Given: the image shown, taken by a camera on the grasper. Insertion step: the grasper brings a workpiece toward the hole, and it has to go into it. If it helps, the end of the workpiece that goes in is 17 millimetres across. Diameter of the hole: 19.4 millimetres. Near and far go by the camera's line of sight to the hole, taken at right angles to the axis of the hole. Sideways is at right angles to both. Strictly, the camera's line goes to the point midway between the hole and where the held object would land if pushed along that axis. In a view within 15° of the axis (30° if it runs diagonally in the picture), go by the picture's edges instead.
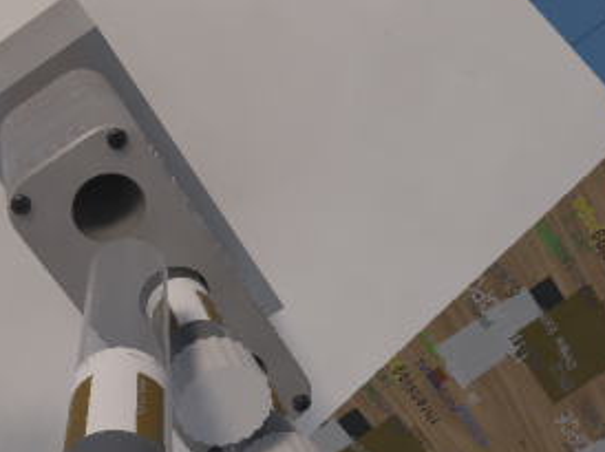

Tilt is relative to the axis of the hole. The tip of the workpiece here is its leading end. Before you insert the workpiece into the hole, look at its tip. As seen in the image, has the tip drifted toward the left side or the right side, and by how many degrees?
The right side, 11 degrees
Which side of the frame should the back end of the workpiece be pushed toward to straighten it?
Right
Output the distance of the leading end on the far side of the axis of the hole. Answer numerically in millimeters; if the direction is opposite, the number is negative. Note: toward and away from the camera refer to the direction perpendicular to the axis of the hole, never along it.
0.5
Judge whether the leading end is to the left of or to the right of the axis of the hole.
Left
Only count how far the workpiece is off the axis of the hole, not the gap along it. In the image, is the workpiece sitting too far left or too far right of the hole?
Left
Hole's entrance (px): [109, 208]
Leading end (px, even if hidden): [128, 271]
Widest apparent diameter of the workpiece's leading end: 69 px
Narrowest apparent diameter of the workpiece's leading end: 61 px
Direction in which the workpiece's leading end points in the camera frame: [0.09, -0.41, 0.91]
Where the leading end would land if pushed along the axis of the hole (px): [105, 211]
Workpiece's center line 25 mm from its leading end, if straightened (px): [150, 326]
